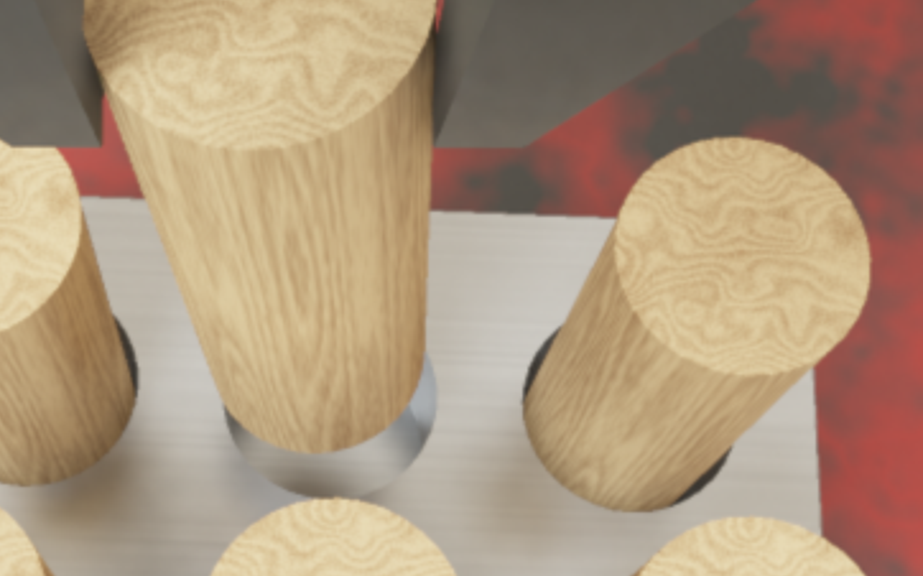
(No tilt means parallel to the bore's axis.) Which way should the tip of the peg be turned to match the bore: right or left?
Left

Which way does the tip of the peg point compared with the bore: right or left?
Right

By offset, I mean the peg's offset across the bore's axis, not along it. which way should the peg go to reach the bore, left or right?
right

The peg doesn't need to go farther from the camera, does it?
Yes, it does.

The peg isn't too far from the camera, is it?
No, it isn't.
